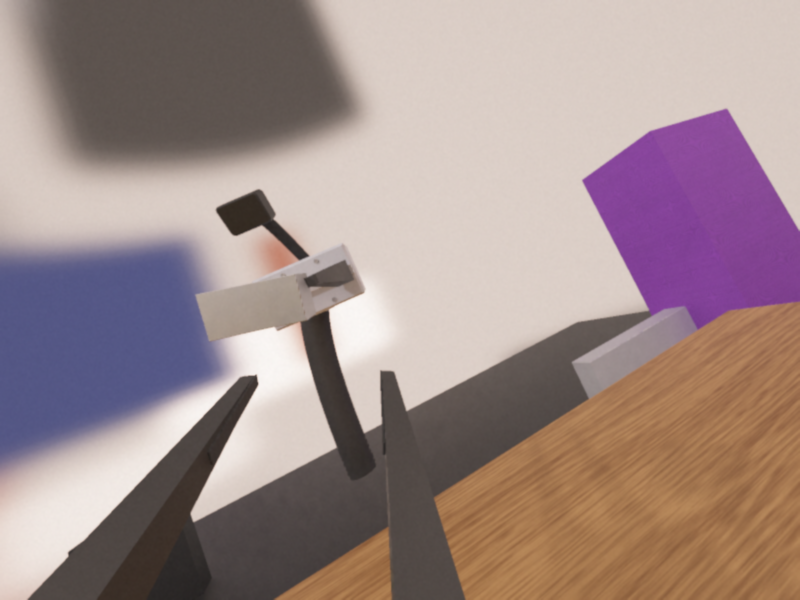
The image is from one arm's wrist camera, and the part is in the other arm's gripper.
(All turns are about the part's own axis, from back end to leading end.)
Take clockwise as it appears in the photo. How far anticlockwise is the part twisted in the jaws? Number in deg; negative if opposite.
-12
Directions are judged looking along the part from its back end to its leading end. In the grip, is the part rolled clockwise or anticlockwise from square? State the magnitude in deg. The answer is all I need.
Anticlockwise, 12°
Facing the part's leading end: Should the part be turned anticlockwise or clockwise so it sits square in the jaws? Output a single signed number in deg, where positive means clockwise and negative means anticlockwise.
-12
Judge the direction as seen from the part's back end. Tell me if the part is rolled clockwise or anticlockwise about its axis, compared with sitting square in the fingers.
Anticlockwise
